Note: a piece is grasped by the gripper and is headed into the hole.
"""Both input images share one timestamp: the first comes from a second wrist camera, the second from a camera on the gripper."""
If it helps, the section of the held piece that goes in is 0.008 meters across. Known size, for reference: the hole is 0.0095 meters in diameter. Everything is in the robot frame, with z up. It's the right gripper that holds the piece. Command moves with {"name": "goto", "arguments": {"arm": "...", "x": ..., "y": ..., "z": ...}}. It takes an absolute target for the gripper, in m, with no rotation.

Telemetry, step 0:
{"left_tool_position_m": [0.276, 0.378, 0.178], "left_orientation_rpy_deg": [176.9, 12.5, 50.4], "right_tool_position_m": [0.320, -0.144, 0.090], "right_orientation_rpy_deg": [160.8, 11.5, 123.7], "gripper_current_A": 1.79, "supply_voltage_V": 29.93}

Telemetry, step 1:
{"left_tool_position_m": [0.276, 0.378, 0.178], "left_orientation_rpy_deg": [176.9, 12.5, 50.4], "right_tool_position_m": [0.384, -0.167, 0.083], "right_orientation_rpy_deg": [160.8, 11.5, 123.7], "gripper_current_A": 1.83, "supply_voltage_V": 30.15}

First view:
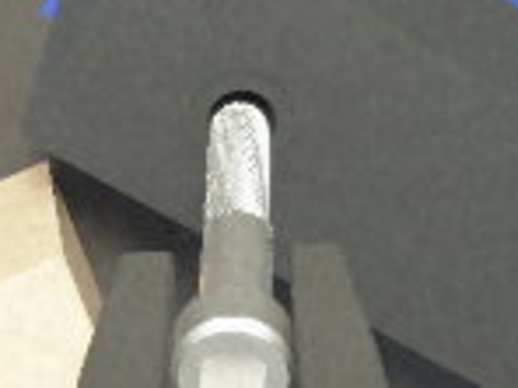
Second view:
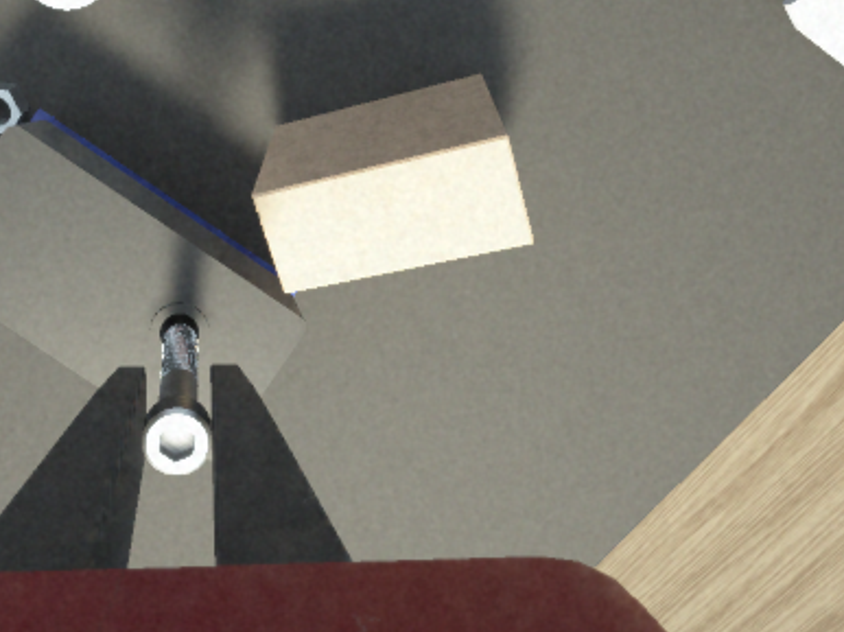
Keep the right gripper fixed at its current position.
{"name": "goto", "arguments": {"arm": "right", "x": 0.384, "y": -0.167, "z": 0.083}}
